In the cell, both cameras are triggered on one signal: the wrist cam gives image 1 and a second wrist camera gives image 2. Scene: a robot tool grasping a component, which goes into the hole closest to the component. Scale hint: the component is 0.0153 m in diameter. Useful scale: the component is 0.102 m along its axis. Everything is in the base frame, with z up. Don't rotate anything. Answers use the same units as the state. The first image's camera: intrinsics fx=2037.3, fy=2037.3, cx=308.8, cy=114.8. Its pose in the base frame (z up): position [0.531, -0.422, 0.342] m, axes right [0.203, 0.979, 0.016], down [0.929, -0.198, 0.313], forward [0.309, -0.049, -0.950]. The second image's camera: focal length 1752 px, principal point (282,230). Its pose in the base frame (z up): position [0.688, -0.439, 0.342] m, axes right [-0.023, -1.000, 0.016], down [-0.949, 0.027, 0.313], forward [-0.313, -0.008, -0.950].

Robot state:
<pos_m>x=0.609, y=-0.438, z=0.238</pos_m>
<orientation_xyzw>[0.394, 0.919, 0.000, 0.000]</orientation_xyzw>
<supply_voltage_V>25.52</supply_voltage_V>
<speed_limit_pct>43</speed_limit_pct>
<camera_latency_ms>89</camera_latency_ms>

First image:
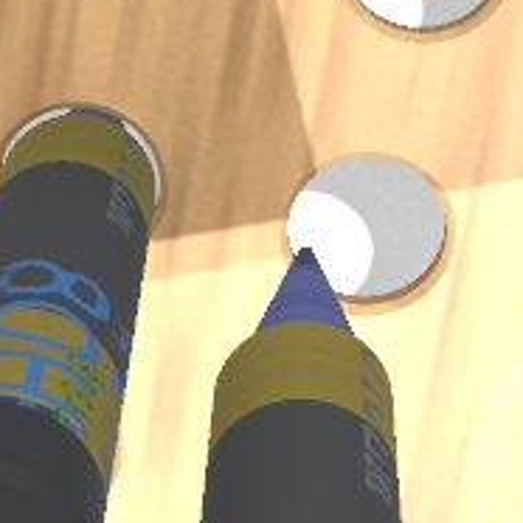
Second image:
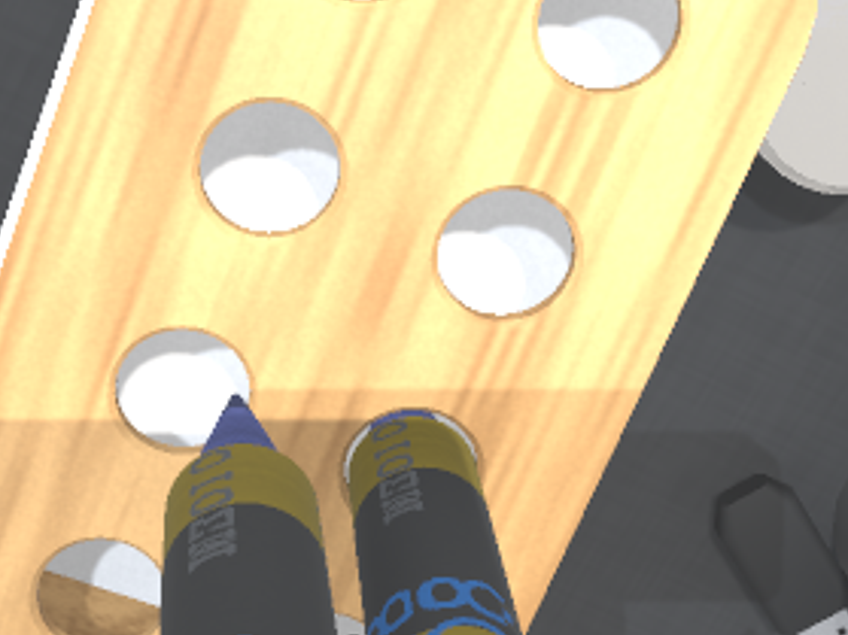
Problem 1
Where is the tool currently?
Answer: x=0.609, y=-0.438, z=0.238

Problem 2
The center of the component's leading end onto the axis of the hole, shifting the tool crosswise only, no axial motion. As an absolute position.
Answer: x=0.609, y=-0.432, z=0.238
